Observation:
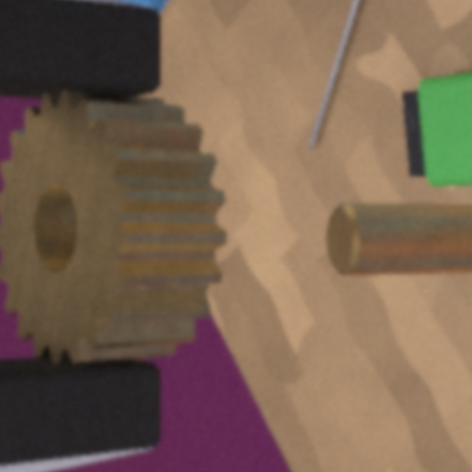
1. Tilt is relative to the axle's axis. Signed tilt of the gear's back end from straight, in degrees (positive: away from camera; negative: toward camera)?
-16°
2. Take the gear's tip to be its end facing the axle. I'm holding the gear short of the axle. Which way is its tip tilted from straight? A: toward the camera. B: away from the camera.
B
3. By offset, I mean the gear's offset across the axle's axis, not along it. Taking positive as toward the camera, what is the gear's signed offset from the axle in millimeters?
+5 mm
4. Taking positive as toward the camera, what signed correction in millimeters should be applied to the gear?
-5 mm
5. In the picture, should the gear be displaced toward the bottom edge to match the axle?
Yes
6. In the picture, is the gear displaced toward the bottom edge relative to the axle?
No
